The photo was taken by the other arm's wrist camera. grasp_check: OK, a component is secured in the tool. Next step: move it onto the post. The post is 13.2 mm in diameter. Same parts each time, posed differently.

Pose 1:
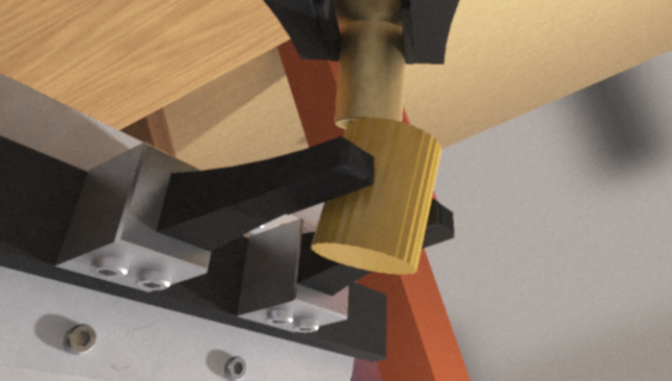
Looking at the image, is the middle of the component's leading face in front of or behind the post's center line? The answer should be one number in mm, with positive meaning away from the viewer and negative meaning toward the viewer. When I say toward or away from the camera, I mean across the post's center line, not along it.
-6.4

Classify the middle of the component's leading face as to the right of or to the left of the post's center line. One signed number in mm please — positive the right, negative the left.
5.0

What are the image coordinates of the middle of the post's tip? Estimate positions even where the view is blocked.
(368, 126)

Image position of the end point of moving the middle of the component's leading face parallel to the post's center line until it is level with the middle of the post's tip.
(394, 120)

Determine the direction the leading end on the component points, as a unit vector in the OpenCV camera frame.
[0.19, -0.89, 0.42]

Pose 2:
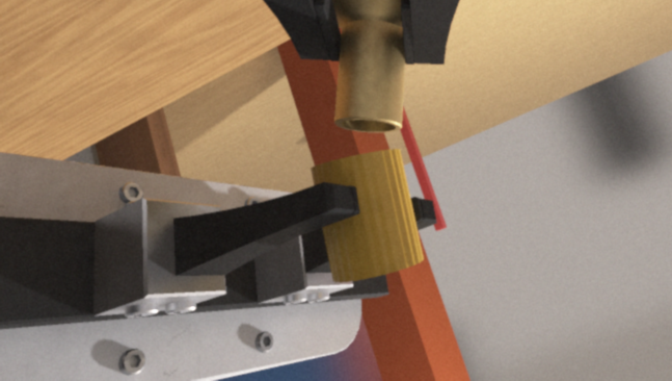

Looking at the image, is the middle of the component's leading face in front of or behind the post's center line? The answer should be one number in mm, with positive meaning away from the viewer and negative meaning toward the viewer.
3.9

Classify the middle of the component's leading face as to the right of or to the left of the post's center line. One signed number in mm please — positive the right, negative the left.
-2.0

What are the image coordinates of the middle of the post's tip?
(368, 126)

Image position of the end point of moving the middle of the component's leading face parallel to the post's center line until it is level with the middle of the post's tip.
(358, 129)

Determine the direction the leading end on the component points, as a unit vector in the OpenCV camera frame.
[-0.22, -0.97, 0.09]

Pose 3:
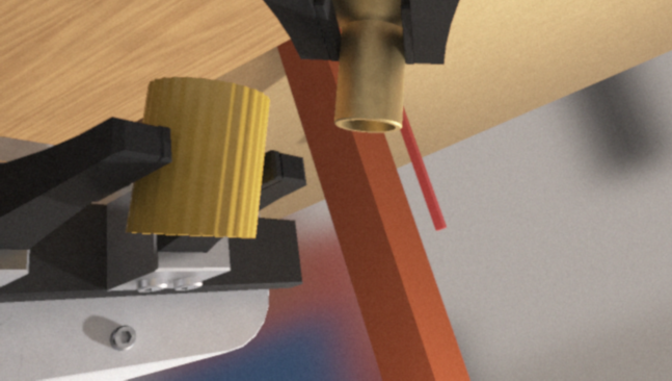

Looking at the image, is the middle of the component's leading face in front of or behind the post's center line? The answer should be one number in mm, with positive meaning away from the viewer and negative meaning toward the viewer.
-14.1

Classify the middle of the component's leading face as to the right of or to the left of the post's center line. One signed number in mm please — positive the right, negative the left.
-27.1

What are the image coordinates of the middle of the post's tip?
(368, 126)

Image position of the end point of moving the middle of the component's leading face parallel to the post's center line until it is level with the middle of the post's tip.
(211, 92)

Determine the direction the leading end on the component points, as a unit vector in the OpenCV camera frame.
[0.04, -0.98, 0.21]

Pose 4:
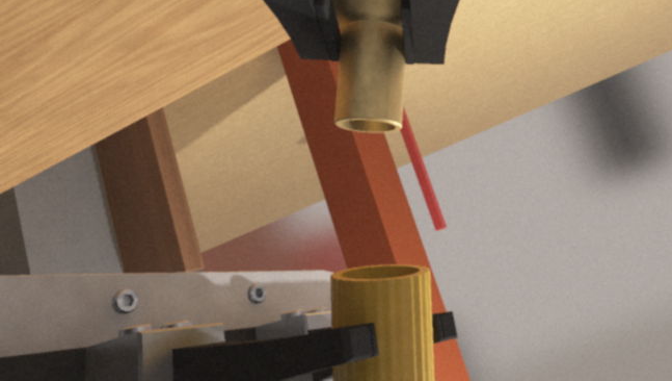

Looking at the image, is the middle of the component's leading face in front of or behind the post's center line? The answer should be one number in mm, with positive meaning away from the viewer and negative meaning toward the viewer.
-2.5

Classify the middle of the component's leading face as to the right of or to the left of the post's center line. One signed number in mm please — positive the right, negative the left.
4.1

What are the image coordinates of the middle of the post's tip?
(368, 126)

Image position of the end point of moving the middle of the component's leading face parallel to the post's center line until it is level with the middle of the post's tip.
(389, 124)

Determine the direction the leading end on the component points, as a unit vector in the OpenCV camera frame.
[-0.04, -1.00, 0.09]

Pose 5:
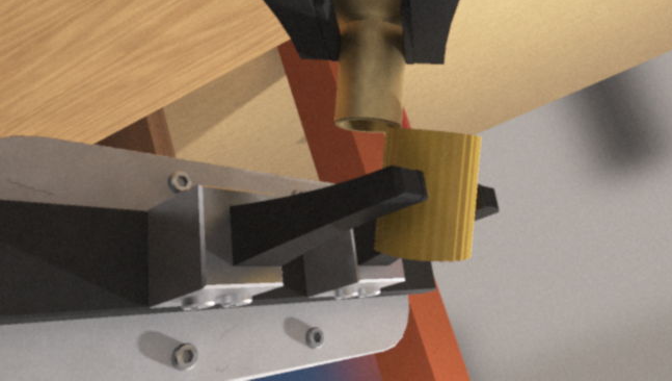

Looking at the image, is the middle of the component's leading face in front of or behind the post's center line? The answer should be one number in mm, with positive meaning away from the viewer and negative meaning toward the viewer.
-5.2

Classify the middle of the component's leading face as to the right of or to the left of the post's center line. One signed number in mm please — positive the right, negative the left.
12.5

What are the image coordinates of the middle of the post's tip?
(368, 126)

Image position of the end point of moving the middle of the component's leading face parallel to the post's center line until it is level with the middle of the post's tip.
(433, 124)

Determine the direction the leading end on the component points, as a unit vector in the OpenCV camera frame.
[0.09, -0.99, 0.05]

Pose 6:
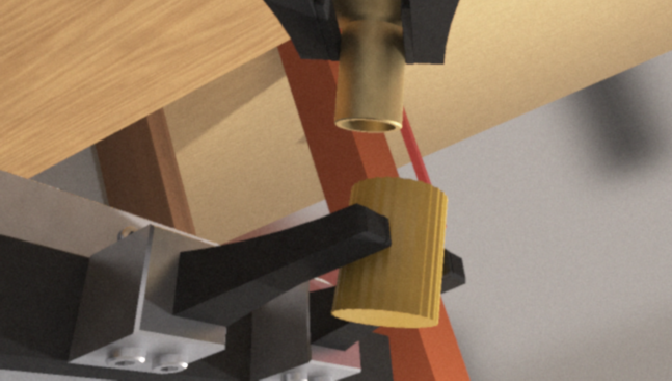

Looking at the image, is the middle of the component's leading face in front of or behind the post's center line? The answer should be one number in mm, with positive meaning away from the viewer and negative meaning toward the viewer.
-2.9

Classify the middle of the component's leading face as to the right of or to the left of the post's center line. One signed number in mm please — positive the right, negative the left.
6.8

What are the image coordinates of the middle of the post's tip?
(368, 126)

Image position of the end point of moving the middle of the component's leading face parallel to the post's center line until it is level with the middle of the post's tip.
(403, 125)

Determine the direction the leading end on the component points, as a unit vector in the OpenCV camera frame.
[0.08, -0.89, 0.45]

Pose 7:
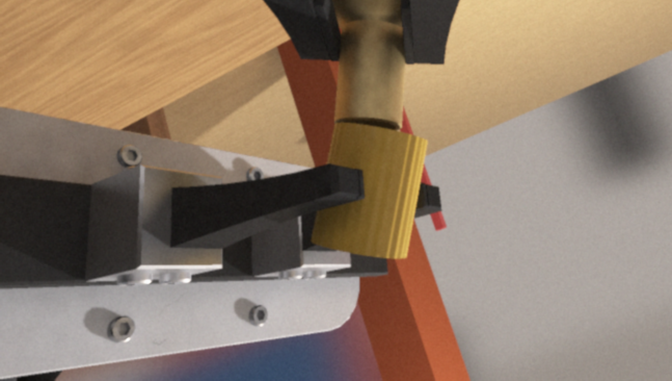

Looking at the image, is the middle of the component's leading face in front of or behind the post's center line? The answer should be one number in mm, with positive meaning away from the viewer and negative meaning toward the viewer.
-2.0

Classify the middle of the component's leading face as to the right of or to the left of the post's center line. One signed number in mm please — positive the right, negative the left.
2.7

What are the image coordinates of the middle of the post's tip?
(368, 126)

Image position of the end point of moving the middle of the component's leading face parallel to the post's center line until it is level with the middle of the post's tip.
(382, 124)

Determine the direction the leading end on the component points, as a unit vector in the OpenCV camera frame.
[0.18, -0.98, 0.12]

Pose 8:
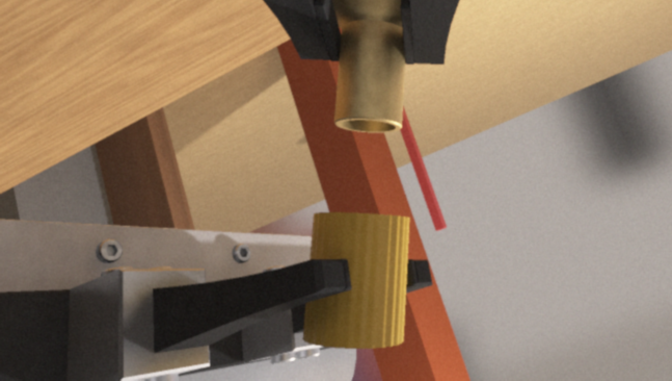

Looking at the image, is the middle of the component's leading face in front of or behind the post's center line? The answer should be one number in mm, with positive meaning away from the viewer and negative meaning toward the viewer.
0.0

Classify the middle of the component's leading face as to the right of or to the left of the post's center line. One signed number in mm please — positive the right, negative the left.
0.0

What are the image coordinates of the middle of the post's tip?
(368, 126)

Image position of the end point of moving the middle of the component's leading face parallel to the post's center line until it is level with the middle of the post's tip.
(368, 126)

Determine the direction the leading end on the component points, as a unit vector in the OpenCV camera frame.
[0.04, -0.98, 0.21]
